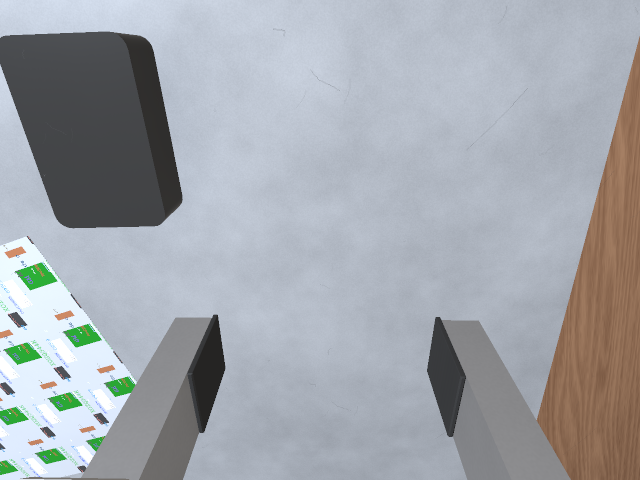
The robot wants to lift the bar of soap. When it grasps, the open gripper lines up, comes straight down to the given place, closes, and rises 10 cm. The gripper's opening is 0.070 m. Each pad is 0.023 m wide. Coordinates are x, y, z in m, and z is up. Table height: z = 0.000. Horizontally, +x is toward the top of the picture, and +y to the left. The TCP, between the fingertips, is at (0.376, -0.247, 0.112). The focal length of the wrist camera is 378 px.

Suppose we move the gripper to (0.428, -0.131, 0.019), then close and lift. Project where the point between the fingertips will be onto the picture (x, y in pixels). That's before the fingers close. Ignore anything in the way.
(96, 135)

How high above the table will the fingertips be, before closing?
0.019 m

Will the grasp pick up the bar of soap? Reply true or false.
true

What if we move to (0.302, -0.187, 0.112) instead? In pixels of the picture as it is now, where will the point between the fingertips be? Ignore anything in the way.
(181, 478)
